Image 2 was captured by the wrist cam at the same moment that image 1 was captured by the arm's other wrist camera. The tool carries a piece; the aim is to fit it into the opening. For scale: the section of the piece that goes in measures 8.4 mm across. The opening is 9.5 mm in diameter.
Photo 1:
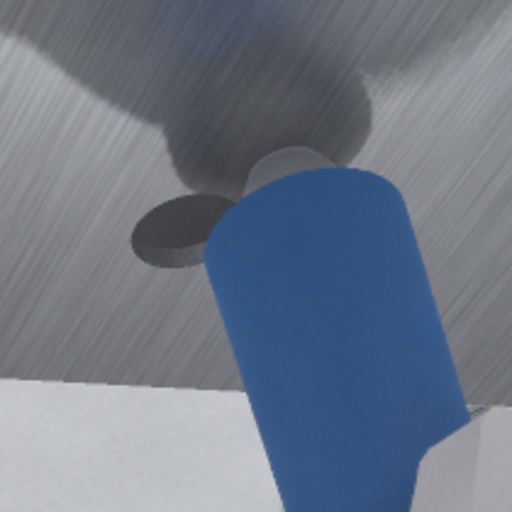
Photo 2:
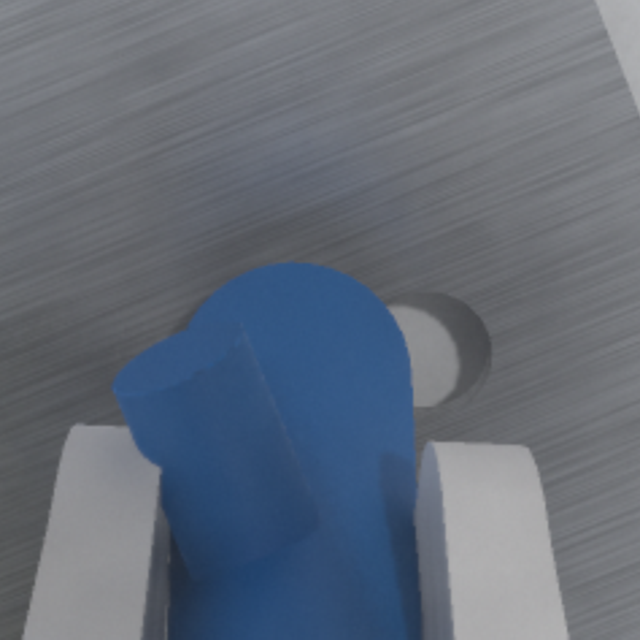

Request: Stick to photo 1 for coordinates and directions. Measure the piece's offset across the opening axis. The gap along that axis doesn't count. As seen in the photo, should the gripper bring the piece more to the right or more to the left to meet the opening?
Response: It should bring it more to the left.
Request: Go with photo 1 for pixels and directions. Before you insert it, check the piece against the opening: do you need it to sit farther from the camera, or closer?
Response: Farther
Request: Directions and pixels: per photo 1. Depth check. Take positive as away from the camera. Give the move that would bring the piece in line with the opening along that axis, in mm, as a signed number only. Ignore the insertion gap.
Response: +4.3
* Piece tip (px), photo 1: (286, 173)
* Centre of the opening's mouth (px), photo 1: (188, 231)
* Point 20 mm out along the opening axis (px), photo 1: (239, 440)
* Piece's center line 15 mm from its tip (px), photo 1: (333, 321)
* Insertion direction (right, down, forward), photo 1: [-0.31, -0.65, 0.70]
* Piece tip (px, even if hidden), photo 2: (293, 342)
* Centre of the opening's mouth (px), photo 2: (428, 355)
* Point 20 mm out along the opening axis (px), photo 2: (454, 475)
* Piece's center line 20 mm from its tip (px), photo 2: (293, 461)
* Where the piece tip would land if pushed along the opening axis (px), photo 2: (293, 340)
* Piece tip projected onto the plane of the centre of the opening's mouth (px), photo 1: (285, 168)
